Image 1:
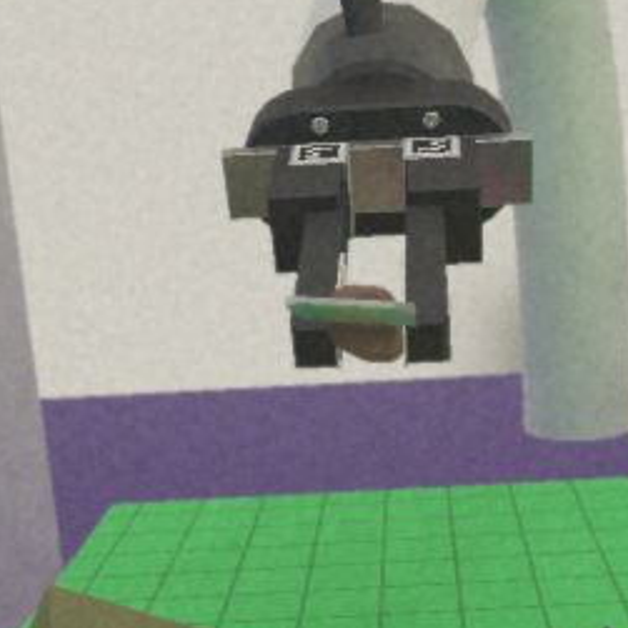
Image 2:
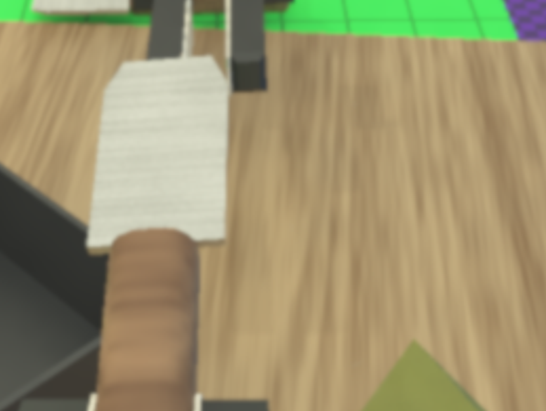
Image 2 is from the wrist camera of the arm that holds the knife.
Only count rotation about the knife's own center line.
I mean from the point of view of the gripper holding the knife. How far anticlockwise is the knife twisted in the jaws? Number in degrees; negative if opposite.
+6
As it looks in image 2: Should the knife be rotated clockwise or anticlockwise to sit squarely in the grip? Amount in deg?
6 degrees clockwise
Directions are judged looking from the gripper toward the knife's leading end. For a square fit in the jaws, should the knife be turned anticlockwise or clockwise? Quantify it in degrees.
6 degrees clockwise
